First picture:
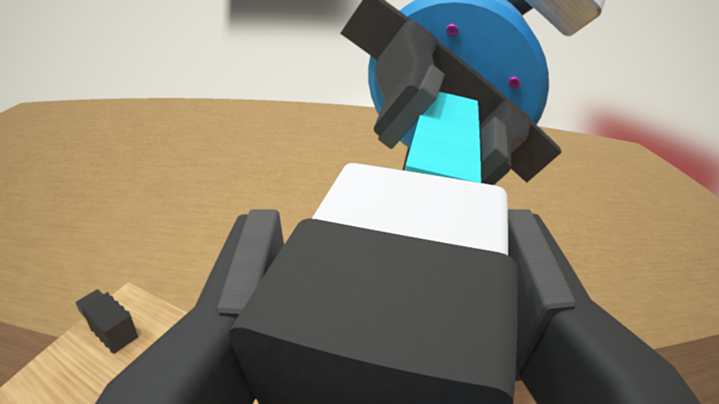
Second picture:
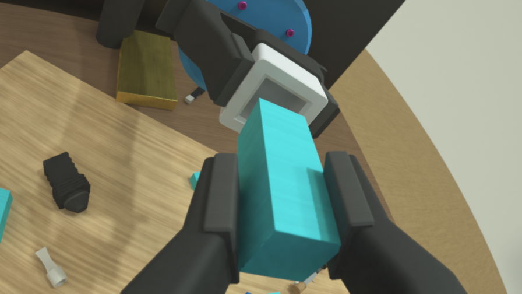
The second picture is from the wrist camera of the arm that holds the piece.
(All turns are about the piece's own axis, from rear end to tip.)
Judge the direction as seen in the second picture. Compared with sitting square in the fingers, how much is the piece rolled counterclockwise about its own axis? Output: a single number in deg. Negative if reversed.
-26.9
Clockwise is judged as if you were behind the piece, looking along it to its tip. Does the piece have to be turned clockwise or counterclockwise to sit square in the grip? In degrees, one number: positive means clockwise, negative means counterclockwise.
-26.9
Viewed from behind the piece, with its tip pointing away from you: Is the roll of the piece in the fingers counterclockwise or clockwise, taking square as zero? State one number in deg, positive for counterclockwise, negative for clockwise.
-26.9
